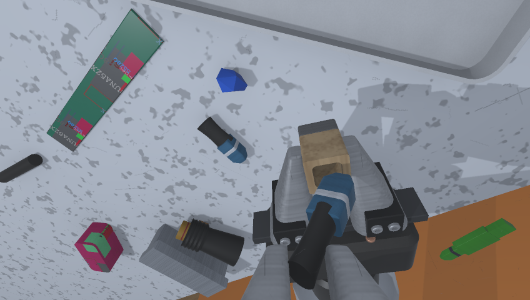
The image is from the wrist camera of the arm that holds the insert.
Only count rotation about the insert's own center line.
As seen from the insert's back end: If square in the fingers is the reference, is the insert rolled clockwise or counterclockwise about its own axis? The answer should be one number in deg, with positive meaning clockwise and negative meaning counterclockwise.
-17

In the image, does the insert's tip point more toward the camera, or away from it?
Away

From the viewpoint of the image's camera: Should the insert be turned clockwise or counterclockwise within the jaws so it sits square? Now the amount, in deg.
17° clockwise

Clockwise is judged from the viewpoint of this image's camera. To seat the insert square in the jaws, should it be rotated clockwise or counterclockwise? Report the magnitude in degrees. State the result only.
17° clockwise
